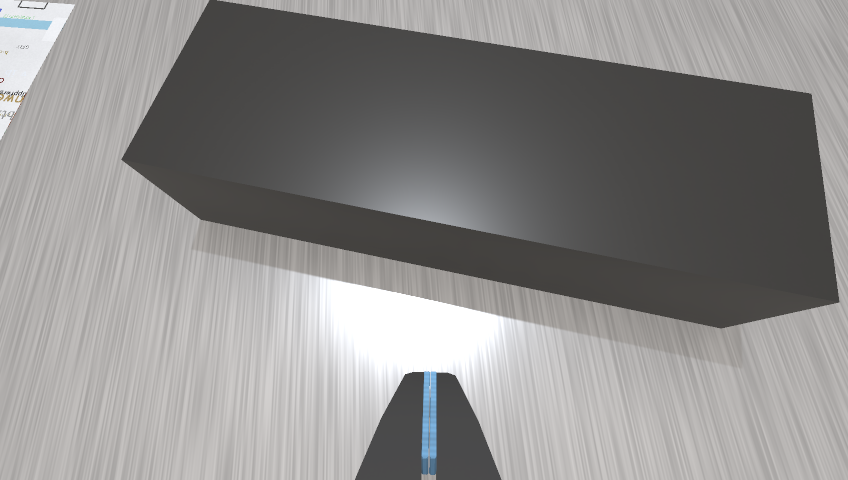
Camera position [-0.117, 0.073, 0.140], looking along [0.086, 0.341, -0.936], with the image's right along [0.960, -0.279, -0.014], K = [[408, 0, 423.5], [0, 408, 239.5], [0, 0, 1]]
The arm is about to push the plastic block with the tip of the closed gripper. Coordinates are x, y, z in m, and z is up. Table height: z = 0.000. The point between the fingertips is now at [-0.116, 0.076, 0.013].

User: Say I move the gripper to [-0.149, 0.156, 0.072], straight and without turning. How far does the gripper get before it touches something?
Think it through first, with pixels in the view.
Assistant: Path of the gripper's tip: [430, 379] to [180, 46]
Height above the table: 0.013 m to 0.072 m
Nothing is in the way.
Answer: All the way

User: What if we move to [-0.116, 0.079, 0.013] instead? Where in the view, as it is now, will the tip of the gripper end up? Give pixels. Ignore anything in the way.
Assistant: [427, 368]

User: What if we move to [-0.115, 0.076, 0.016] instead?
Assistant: [432, 378]

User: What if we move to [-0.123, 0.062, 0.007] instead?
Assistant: [421, 434]
